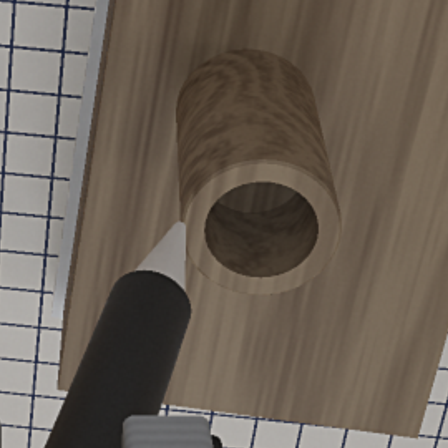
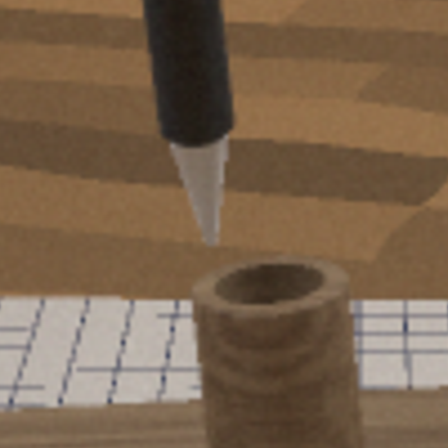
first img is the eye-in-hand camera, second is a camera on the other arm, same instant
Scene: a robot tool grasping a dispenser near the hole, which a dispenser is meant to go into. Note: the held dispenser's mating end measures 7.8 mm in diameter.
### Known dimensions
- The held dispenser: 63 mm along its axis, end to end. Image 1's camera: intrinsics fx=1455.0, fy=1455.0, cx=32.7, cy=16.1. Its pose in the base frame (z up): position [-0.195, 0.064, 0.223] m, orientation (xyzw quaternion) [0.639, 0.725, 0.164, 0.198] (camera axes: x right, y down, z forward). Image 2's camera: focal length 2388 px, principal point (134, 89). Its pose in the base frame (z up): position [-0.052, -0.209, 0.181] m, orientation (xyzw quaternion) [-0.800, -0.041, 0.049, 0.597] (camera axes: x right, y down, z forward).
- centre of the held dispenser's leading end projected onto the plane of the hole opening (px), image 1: (178, 182)
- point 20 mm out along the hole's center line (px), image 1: (273, 319)
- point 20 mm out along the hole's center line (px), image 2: (255, 144)

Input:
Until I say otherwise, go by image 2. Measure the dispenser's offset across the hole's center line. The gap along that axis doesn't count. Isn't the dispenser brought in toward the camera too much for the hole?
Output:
Yes

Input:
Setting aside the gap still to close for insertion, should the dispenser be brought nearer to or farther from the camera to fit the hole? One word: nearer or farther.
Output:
farther

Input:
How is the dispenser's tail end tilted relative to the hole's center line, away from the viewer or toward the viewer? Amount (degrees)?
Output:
toward, 13°
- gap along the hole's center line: 11 mm
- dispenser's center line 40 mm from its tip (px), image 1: (103, 427)
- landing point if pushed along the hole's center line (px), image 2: (219, 319)
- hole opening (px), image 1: (261, 230)

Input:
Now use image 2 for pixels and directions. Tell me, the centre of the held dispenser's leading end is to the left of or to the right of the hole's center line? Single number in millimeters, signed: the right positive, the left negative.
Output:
-7

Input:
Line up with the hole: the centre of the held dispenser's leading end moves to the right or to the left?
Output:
right
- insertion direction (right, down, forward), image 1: [0.07, -0.42, 0.91]
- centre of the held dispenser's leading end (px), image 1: (180, 226)
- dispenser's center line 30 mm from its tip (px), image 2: (186, 40)
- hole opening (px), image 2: (269, 283)
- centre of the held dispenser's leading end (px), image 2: (211, 242)
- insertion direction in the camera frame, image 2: [0.11, 0.96, 0.27]
